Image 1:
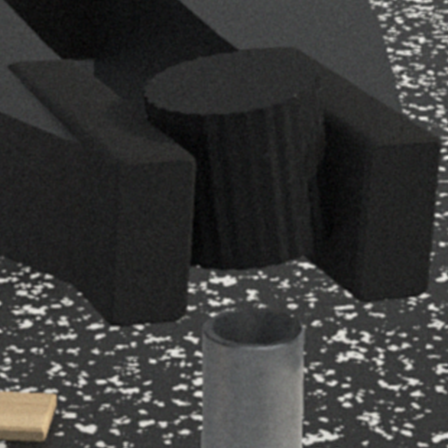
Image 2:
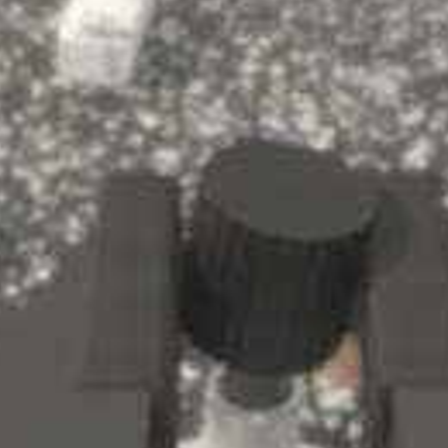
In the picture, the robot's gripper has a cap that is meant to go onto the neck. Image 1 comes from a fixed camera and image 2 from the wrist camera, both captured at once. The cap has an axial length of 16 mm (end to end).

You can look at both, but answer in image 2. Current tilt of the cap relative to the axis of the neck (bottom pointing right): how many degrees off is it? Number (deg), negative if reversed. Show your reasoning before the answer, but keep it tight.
Bottom at (259, 322)
10 mm back along its center line: (277, 239)
If it were straight, that would be at (264, 238)
The difference has a component of 13.3 px right
At about 10.65 px/mm, that's 13.3 / 10.65 = 1.2 mm
Its top leans asin(1.2 / 10) = 7° that way, so its bottom points left
Answer: -7
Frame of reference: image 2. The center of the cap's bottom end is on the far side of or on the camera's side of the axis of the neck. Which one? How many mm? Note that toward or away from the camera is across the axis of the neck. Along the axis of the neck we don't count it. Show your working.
Image 2: bottom at (259, 322), neck at (255, 385)
Image 1: bottom at (248, 233), neck at (253, 327)
Let g be the gap along the axis, d the offset away from image 2's camera, and s the offset to the right in image 2
s ≈ 0.1 mm
In image 2 it looks 6.2 mm out along the axis: 0.77 g + 0.64 d = 6.2
In image 1 it looks 9.1 mm out along the axis: 0.92 g - 0.37 d - 0.15 s = 9.1
Solving: g = 9.3 mm, d = -1.5 mm
Answer: camera's side, 1.5 mm
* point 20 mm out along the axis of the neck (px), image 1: (255, 135)
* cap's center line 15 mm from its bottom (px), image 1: (231, 90)
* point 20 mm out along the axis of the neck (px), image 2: (264, 223)
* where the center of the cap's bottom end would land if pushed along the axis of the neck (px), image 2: (255, 395)
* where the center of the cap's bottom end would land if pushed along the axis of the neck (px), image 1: (247, 321)
